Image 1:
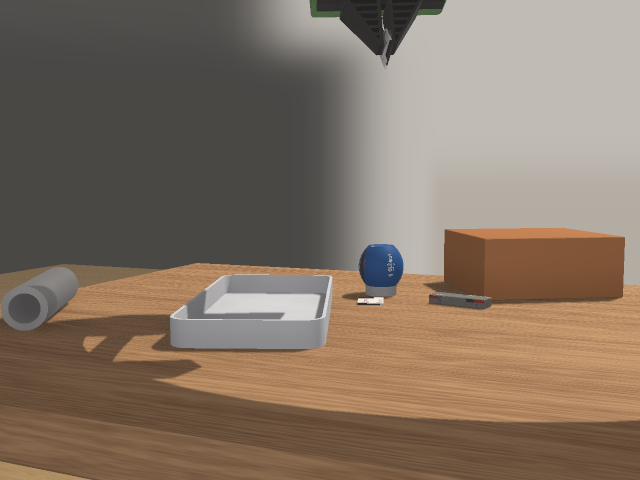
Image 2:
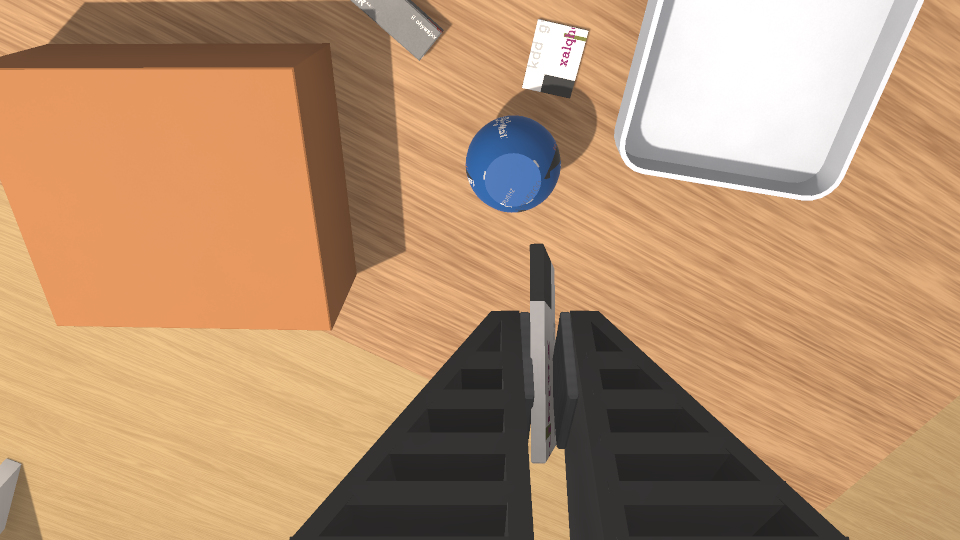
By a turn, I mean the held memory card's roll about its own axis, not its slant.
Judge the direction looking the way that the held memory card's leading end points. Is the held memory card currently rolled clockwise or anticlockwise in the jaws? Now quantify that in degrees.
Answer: anticlockwise, 10°
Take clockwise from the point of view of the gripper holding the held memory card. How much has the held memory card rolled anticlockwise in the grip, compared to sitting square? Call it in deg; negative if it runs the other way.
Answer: +10
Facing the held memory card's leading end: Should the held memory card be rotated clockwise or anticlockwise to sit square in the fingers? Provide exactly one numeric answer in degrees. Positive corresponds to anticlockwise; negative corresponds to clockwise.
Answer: +10
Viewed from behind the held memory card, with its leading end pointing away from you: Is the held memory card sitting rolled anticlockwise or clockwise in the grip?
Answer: anticlockwise
